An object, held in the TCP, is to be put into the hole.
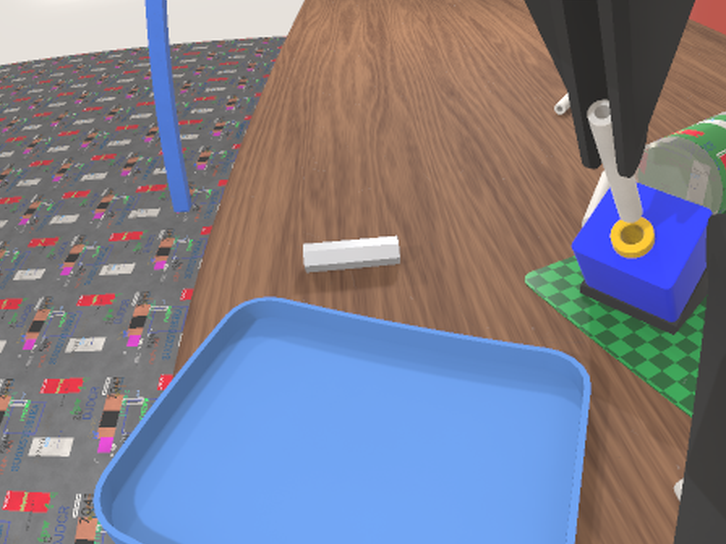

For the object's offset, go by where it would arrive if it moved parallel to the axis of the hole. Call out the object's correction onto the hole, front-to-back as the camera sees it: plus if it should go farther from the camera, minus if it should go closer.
-2 mm
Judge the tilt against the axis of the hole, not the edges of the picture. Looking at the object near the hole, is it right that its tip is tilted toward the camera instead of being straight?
No
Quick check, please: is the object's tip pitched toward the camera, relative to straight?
No
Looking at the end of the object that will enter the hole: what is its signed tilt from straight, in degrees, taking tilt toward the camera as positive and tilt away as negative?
-9°
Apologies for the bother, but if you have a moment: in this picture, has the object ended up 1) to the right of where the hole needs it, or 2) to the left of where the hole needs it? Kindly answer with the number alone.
1
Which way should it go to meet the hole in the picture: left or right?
Left
